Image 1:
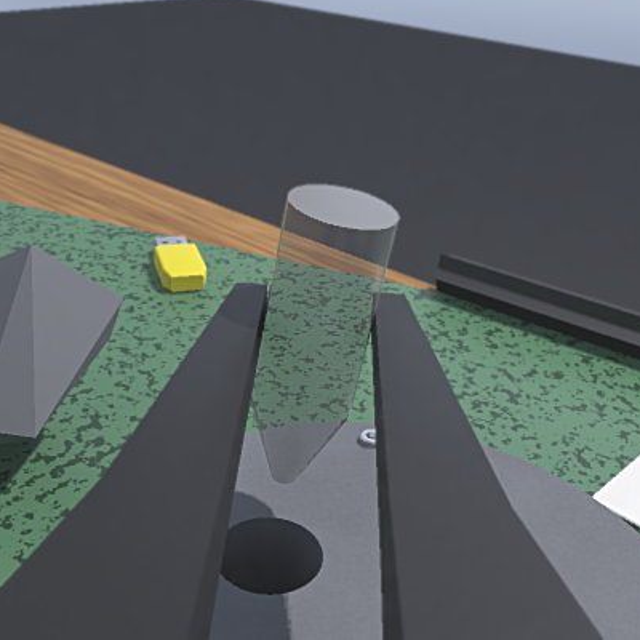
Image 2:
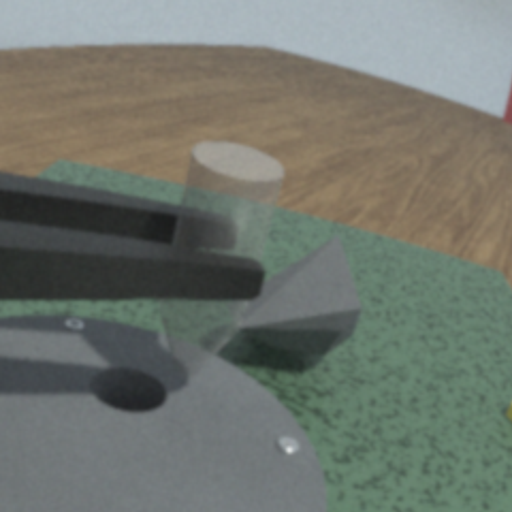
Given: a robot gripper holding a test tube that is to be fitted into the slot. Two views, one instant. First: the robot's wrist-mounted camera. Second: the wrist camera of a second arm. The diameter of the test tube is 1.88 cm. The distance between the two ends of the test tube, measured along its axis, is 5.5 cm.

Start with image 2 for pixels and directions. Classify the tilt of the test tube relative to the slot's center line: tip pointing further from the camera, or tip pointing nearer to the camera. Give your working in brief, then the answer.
If it were straight, the test tube would be seen about 59° from end-on
It's seen about 52° from end-on
Its top leans 59 - 52 = 7° nearer to the camera, so its tip points further from the camera
So: further

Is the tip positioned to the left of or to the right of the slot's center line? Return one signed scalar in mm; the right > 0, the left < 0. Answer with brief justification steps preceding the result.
Tip at [184, 371], slot at [128, 389]
Gap along the axis ≈ 7.5 mm
Pushed straight in, it lands at [178, 396]
Its miss has a component of 50.4 px to the right
Scale that way ≈ 4.06 px/mm
Offset = 50.4 / 4.06 = 12.4 mm
So: 12.4
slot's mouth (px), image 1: [268, 553]
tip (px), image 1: [283, 475]
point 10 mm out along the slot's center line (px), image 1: [271, 507]
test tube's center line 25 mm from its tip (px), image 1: [308, 360]
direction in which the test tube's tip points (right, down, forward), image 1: [-0.19, 0.92, 0.35]
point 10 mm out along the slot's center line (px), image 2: [135, 354]
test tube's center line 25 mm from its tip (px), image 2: [207, 284]
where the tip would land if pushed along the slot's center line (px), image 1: [281, 508]
